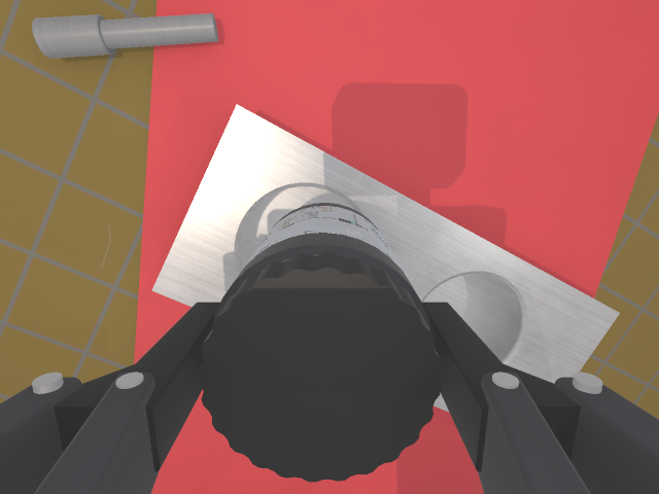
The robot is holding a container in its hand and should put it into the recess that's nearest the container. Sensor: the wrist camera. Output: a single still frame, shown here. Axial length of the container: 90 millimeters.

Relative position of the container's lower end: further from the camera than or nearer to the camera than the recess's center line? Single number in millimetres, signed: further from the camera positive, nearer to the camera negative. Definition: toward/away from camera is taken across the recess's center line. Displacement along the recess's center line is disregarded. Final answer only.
4.0
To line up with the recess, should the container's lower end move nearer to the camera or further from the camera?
nearer
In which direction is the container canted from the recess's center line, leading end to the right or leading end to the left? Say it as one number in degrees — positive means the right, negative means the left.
7
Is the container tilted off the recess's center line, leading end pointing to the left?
no
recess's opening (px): (305, 252)
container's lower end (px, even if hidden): (324, 266)
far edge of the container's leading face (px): (340, 319)
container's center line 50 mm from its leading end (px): (322, 311)
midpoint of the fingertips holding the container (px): (322, 323)
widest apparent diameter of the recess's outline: 131 px
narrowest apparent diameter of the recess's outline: 126 px
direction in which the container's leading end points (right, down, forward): [0.00, -0.25, 0.97]
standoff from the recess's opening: 17.3 mm
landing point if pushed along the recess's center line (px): (320, 256)
